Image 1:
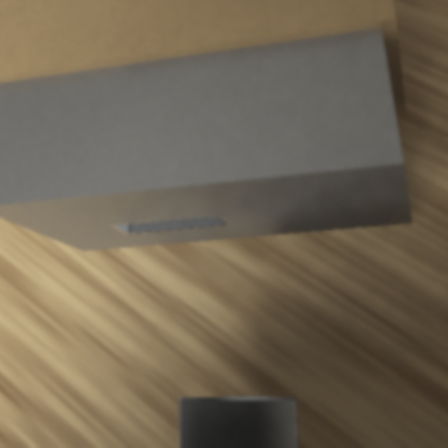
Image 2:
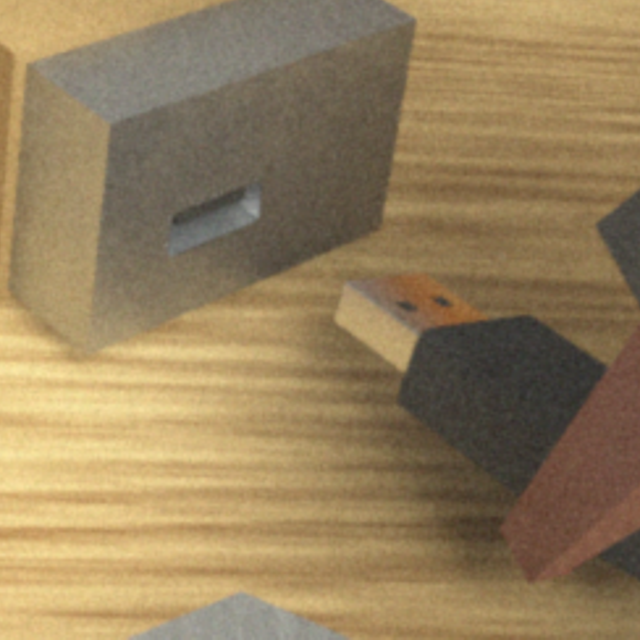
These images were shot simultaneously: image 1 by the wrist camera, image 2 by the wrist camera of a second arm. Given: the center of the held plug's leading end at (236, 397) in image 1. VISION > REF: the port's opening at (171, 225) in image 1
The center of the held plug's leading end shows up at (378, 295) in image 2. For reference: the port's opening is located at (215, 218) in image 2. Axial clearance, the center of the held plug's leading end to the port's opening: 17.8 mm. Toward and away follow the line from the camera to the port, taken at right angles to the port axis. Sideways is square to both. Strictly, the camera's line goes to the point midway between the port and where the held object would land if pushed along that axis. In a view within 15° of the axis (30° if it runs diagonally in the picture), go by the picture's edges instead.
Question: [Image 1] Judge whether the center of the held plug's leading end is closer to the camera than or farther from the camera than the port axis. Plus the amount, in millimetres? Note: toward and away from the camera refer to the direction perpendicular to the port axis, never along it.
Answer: 0 mm

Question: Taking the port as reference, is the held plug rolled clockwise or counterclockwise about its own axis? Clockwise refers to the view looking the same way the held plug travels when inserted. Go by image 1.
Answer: clockwise

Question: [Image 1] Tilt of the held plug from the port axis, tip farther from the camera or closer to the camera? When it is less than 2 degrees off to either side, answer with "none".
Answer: none

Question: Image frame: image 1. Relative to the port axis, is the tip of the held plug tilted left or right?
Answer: right
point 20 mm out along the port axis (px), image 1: (173, 423)
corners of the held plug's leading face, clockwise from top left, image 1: (178, 396), (296, 397), (292, 398), (180, 397)
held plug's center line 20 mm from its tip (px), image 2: (524, 401)
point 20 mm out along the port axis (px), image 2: (349, 316)
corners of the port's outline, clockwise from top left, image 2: (172, 215), (262, 180), (257, 220), (167, 257)
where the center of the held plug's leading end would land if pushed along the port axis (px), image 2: (259, 210)
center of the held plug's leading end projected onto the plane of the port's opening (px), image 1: (228, 222)

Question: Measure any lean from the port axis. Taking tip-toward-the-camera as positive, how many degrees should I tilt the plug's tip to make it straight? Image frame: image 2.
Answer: 2 degrees

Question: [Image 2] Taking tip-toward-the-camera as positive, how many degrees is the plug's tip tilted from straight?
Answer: -2 degrees
